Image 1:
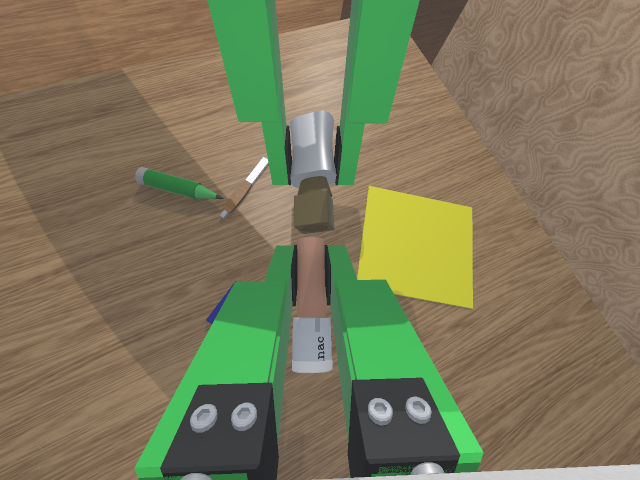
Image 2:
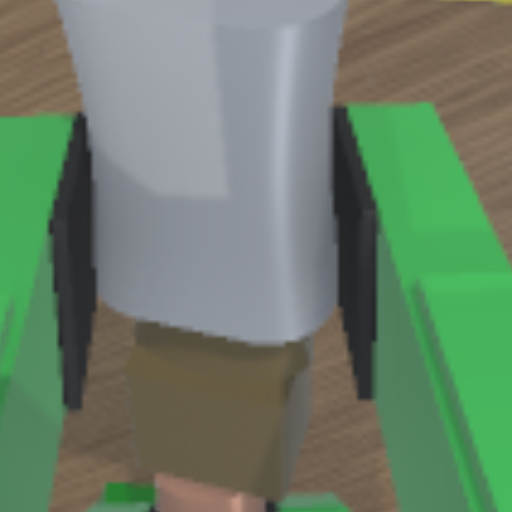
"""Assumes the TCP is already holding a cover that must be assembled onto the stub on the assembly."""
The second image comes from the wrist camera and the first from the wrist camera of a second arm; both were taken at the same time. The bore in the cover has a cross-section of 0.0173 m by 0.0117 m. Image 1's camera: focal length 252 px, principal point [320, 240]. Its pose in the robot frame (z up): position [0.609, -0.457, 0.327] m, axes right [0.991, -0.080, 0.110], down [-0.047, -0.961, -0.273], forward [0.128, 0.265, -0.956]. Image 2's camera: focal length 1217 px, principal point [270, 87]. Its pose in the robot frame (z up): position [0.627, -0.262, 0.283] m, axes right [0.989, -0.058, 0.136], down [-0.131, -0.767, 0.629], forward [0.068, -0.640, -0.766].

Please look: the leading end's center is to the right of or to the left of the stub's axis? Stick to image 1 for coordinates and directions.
right
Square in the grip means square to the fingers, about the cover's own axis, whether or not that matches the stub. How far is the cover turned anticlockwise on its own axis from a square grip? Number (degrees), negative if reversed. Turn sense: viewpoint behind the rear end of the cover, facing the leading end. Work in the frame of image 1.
-19
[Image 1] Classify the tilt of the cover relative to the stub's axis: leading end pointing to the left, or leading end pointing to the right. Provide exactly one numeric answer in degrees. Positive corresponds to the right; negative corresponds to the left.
1
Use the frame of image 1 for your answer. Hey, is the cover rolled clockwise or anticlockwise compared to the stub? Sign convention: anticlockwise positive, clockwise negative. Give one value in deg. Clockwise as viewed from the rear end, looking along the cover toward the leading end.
-19
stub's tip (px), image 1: [310, 239]
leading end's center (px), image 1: [314, 228]
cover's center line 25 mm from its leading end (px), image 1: [313, 191]
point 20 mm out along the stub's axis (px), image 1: [310, 209]
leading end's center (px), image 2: [225, 437]
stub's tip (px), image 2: [209, 469]
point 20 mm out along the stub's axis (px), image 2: [204, 380]
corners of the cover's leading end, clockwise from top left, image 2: [172, 377], [313, 409], [284, 504], [133, 468]
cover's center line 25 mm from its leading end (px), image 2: [219, 318]
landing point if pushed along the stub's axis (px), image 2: [226, 468]
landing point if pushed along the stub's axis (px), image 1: [314, 239]
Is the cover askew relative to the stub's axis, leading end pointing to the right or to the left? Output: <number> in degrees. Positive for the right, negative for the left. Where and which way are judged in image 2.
1
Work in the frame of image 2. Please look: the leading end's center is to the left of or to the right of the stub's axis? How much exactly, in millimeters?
2.5 mm right
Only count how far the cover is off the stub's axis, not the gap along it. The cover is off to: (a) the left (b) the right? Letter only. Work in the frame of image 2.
b
